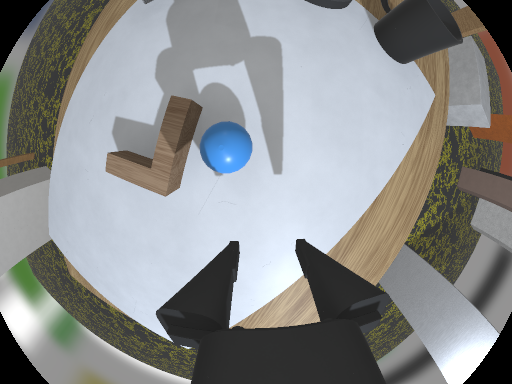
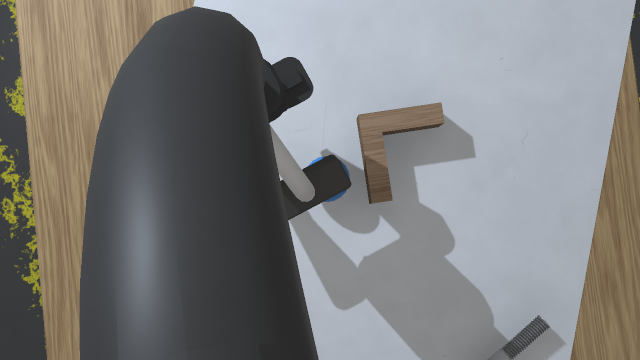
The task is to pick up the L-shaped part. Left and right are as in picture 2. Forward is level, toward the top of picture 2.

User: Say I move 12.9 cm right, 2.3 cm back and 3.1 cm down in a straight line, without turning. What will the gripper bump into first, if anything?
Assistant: The L-shaped part
